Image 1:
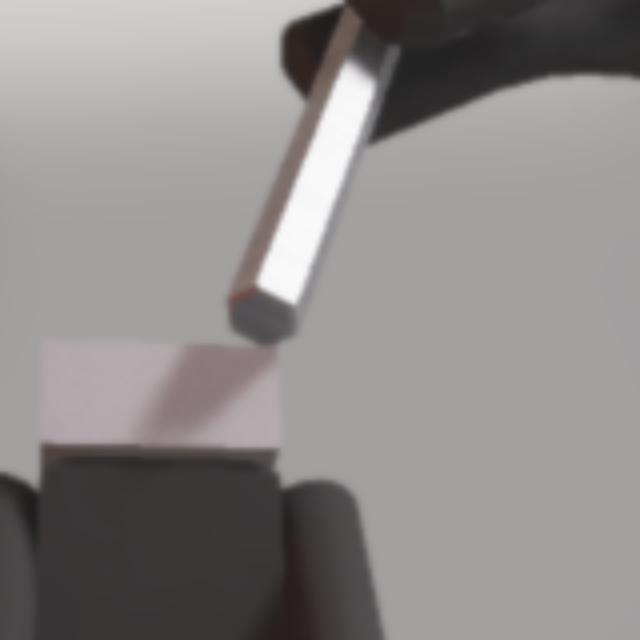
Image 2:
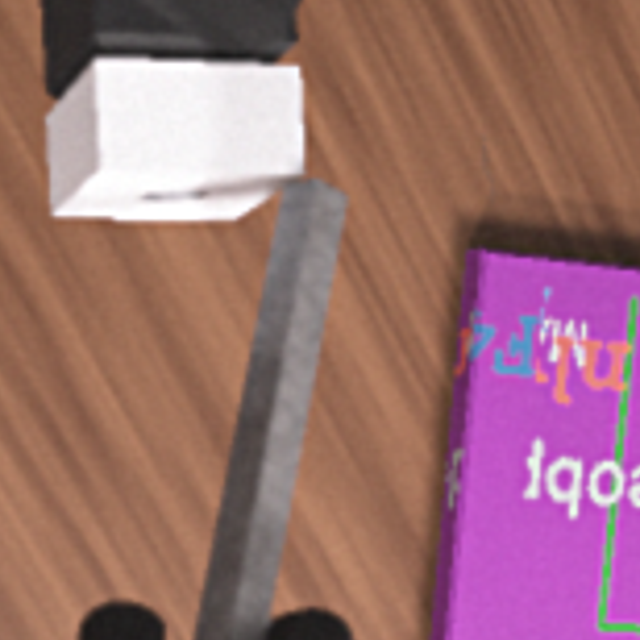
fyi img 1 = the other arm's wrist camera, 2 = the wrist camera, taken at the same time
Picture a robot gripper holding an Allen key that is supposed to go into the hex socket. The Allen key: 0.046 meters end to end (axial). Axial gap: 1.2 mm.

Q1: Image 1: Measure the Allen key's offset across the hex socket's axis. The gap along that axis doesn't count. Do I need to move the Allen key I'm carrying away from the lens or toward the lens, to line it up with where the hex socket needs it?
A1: I need to move it away from the lens.
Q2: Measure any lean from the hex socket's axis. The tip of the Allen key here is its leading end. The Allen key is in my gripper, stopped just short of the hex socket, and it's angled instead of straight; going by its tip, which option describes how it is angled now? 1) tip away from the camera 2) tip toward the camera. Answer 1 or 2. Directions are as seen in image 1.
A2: 2
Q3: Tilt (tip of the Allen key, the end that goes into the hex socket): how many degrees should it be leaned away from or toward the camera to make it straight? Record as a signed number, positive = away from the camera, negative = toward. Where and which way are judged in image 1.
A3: 22°
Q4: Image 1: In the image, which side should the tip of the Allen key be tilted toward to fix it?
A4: Right
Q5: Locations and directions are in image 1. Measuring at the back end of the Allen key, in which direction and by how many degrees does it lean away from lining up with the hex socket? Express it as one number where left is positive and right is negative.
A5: -15°
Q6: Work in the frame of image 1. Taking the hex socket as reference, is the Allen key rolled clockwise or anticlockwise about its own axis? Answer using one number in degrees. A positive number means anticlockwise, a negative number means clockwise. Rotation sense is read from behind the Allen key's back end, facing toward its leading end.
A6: 16
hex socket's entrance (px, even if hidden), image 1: (153, 394)
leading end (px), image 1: (260, 320)
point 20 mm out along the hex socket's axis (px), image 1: (154, 145)
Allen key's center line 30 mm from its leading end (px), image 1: (356, 72)
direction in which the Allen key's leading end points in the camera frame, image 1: [-0.30, 0.70, -0.64]
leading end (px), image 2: (314, 196)
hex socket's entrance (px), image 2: (173, 196)
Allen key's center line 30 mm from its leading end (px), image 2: (237, 597)
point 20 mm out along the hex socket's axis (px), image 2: (187, 481)
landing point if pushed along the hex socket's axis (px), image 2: (313, 178)
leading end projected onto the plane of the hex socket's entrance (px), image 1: (261, 337)
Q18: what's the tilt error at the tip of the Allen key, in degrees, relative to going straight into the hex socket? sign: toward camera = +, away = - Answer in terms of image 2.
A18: -23°
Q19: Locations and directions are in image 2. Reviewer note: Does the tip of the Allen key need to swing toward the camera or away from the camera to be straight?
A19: The tip needs to swing 23° toward the camera.
